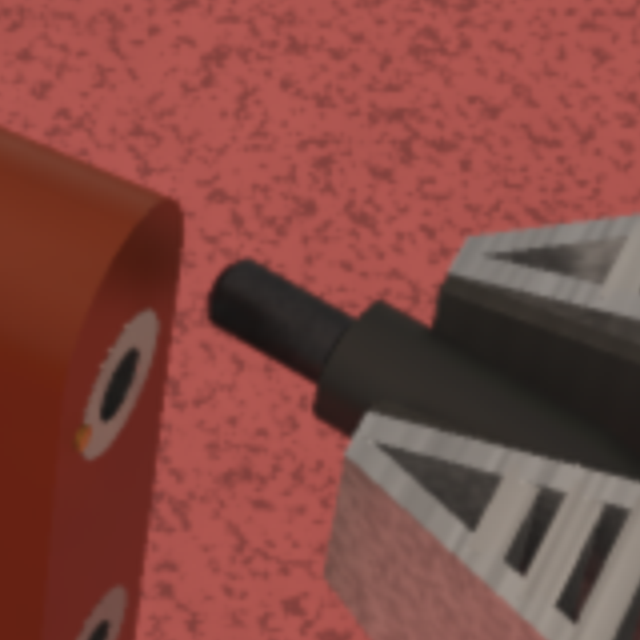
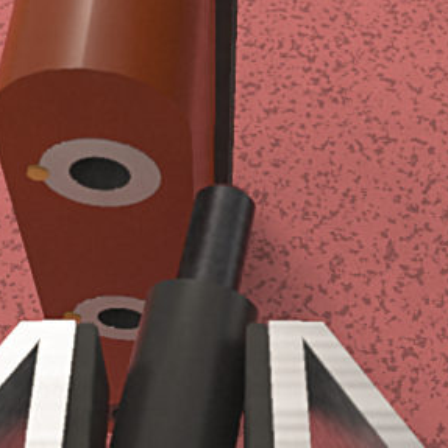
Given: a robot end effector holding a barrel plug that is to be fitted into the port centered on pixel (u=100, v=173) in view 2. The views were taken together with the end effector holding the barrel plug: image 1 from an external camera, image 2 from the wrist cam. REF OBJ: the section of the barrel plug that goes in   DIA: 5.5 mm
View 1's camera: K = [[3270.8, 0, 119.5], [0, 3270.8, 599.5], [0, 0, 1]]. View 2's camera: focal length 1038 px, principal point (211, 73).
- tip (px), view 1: (221, 286)
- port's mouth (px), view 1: (119, 384)
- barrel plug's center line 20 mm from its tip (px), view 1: (459, 422)
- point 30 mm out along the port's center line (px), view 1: (516, 559)
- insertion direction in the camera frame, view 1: [-0.88, -0.40, 0.24]
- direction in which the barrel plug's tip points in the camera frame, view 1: [-0.81, -0.50, 0.31]
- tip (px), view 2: (227, 194)
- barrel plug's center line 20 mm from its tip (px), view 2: (180, 411)
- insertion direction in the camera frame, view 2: [0.06, -0.78, 0.63]
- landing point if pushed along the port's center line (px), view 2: (228, 176)
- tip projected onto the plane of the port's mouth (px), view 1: (196, 275)

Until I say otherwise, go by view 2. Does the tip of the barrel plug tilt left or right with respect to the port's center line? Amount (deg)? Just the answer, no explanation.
right, 7.8°

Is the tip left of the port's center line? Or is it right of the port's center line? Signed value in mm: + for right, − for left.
12

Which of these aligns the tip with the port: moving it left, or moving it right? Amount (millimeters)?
left, 12 mm

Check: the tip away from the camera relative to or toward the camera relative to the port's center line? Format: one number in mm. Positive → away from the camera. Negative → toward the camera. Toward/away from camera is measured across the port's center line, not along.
-2

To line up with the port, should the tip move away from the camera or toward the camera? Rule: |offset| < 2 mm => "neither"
neither
